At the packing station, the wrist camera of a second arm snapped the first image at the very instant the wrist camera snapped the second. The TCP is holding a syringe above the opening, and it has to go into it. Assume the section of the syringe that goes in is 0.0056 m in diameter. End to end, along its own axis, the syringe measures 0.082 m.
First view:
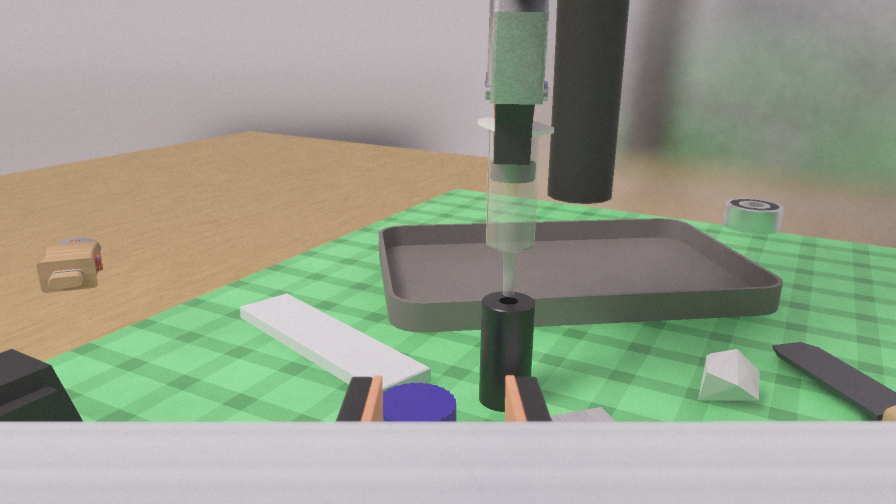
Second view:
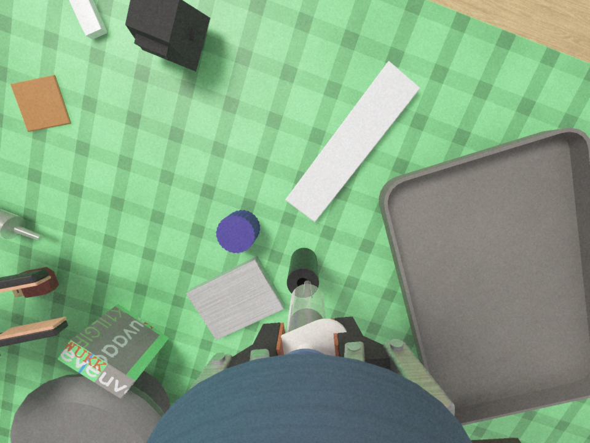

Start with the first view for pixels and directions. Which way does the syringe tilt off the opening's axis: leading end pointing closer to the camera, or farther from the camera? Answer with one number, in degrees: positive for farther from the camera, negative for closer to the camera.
0
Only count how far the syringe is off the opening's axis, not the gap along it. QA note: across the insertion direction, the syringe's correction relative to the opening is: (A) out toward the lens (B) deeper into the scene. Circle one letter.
A
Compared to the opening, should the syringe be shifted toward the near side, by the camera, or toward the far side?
Toward the near side, 3.2 mm.
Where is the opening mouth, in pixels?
[508, 300]
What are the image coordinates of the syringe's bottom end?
[508, 294]
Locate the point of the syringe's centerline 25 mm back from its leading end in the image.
[510, 234]
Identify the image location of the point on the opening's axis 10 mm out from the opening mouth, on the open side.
[509, 277]
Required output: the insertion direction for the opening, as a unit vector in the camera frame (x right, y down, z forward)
[-0.01, 0.94, 0.33]
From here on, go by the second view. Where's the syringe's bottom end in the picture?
[307, 283]
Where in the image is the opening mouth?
[302, 283]
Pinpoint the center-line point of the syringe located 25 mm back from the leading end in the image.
[307, 302]
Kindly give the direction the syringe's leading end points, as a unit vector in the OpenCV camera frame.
[0.03, -0.22, 0.97]
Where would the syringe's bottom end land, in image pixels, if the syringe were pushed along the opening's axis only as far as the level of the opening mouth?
[307, 282]
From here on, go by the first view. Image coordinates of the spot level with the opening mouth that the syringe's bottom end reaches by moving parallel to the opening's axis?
[508, 297]
